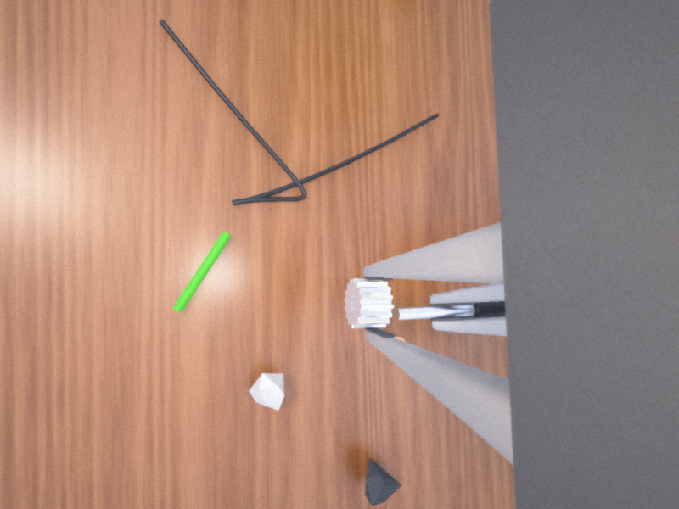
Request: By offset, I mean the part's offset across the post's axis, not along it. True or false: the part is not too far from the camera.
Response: True

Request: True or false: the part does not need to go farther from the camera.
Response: False

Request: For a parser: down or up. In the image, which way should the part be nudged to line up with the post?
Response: down
